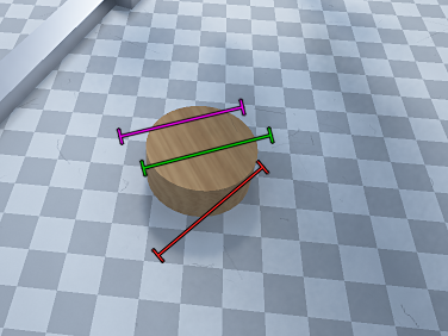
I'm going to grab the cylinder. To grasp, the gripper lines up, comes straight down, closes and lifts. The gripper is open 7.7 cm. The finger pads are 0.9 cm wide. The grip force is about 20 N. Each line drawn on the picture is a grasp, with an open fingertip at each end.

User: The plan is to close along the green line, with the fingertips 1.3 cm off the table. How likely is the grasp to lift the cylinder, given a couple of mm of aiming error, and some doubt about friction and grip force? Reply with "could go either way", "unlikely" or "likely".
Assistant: likely
